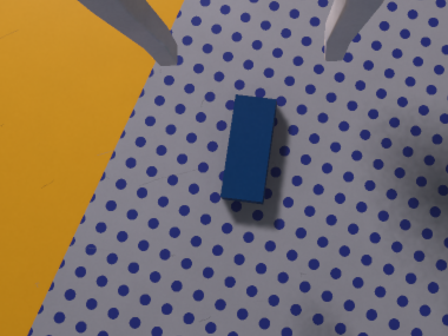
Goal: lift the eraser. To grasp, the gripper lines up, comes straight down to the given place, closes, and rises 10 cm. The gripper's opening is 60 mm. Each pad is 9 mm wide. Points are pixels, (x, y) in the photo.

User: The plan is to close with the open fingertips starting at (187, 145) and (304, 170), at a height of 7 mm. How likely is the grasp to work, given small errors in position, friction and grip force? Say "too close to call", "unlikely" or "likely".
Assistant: likely
